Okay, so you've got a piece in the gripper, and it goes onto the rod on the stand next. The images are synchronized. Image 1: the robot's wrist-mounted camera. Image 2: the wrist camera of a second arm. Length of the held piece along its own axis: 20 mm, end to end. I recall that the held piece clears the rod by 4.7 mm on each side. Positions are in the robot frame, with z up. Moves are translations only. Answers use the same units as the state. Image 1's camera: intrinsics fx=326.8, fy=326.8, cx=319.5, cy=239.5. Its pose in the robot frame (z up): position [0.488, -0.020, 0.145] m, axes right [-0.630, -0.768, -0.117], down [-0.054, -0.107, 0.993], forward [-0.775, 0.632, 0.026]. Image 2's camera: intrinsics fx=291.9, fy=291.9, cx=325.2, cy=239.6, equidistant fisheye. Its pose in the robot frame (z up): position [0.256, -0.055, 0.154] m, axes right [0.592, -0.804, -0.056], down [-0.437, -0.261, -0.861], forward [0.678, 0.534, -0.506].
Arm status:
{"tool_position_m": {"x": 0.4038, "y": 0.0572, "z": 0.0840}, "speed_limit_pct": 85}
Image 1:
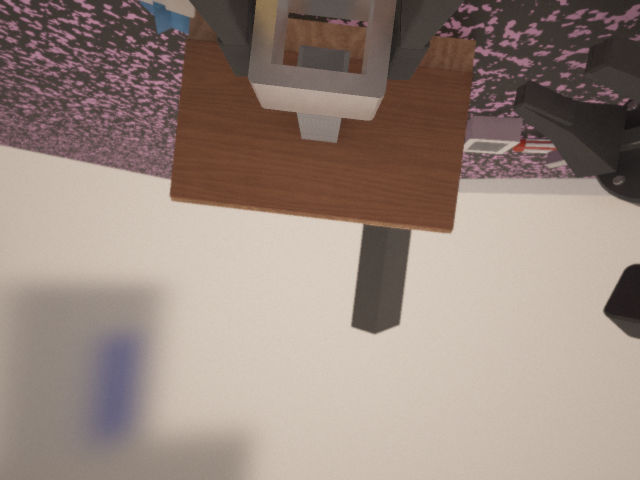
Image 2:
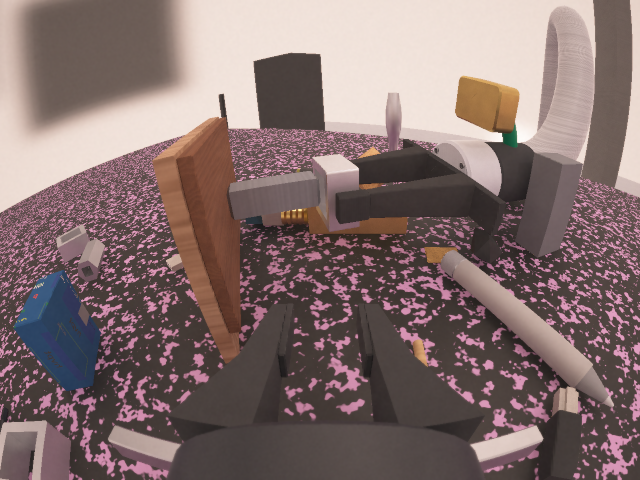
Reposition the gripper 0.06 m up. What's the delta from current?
{"x": 0.0000, "y": 0.0000, "z": 0.0600}
